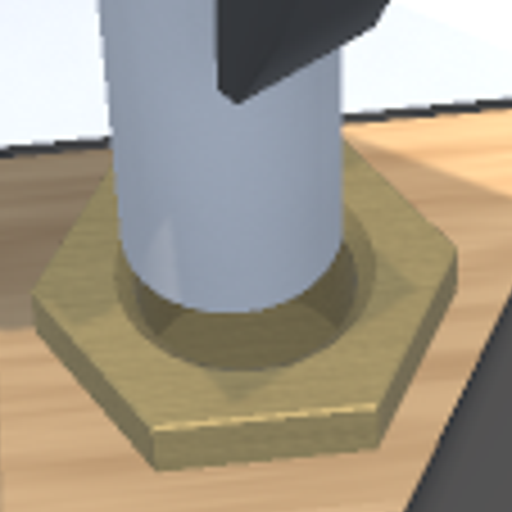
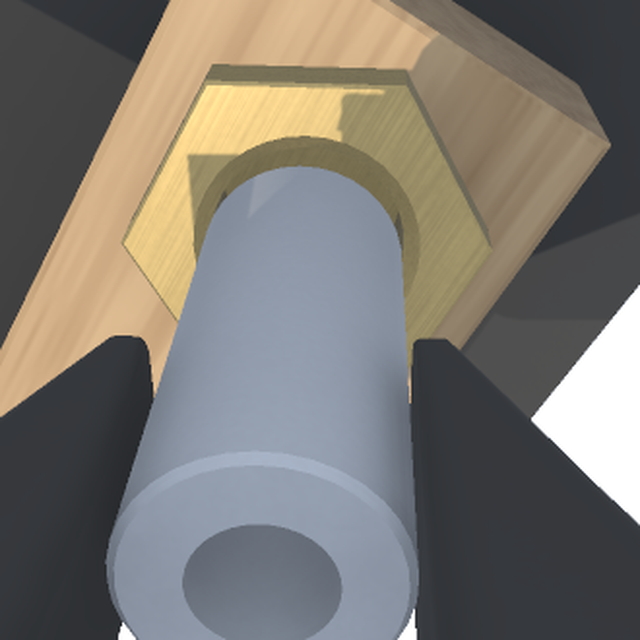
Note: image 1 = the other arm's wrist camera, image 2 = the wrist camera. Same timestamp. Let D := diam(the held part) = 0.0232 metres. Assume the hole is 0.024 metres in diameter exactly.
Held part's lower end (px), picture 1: x=231, y=226
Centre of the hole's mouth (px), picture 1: x=244, y=267
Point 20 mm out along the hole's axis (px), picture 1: x=238, y=140
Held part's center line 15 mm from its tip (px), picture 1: x=226, y=128
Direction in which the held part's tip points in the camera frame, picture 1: [0.03, 0.70, 0.72]
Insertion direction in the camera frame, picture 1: [0.03, 0.70, 0.72]
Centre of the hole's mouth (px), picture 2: x=306, y=248
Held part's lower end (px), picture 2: x=302, y=263
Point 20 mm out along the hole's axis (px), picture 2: x=298, y=321
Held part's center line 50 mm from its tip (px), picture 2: x=271, y=515
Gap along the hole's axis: 7.9 mm
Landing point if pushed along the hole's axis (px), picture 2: x=306, y=237
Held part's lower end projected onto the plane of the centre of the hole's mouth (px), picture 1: x=234, y=274
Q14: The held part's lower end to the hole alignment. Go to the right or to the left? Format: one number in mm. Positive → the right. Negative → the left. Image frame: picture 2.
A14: 0.3
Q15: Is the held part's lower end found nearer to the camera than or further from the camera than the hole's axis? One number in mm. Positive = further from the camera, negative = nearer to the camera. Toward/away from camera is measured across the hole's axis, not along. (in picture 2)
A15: -1.5
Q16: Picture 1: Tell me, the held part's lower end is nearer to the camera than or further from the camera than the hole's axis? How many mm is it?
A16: Nearer, 0.9 mm
